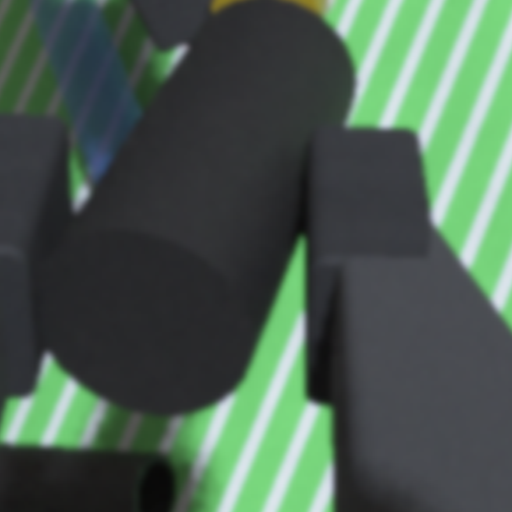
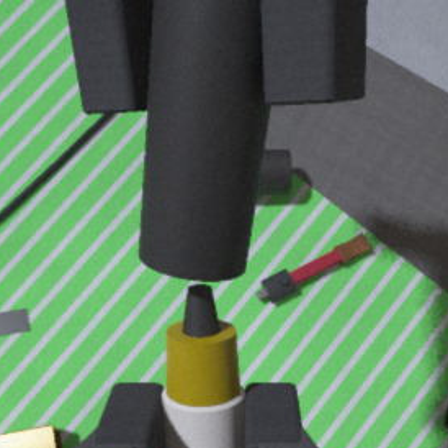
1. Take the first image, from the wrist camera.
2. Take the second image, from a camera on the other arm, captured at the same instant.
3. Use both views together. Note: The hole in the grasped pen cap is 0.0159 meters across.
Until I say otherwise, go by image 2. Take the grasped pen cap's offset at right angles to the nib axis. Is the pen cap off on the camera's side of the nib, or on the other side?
the other side
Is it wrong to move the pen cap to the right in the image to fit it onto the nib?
No
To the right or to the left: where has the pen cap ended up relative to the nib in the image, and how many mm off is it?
To the left, 1.1 mm
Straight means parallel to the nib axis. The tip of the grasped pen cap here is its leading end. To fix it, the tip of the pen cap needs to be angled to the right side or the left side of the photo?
It needs to be angled to the right side.
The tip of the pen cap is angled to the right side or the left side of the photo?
It is angled to the left side.
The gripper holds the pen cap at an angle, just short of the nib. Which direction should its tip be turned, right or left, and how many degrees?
Right, 8 degrees
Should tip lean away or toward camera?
toward
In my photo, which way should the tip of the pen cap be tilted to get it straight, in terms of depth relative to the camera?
Toward the camera
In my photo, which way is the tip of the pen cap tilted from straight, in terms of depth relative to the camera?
Away from the camera
